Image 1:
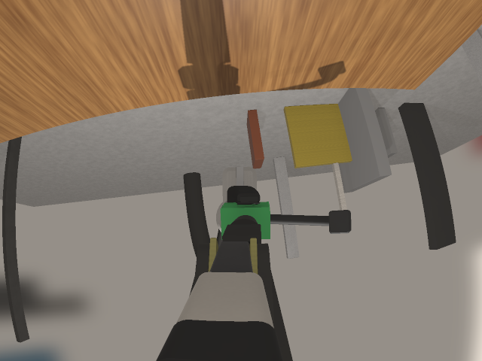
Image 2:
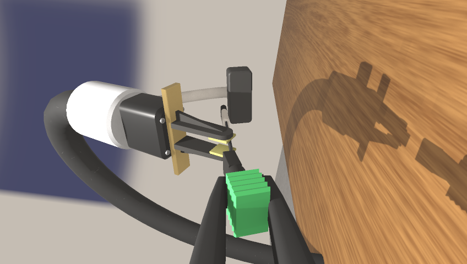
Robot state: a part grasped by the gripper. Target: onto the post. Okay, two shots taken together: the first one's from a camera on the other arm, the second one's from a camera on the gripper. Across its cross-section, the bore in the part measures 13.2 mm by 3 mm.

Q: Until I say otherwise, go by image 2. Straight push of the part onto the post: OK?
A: No. Tilt the part's rear end 8° left and 3° to the far side, pivoting on its leading end. Shift the part 3.4 mm right and 3.6 mm to the far side. Then guide it straight on.

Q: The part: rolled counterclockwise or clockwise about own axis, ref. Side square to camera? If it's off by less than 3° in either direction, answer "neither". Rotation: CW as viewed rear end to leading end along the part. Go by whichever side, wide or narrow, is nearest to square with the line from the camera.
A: Clockwise
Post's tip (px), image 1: [234, 243]
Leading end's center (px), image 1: [241, 244]
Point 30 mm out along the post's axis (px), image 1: [235, 232]
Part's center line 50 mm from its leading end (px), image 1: [246, 219]
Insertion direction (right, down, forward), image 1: [0.00, -0.04, -1.00]
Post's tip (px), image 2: [231, 153]
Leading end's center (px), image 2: [228, 161]
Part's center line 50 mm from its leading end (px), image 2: [247, 202]
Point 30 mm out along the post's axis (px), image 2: [235, 175]
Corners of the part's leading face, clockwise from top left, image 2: [222, 151], [234, 149], [234, 171], [223, 173]
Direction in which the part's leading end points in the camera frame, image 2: [-0.24, -0.40, 0.89]
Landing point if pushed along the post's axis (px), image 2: [226, 150]
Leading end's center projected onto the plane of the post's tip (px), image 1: [242, 252]
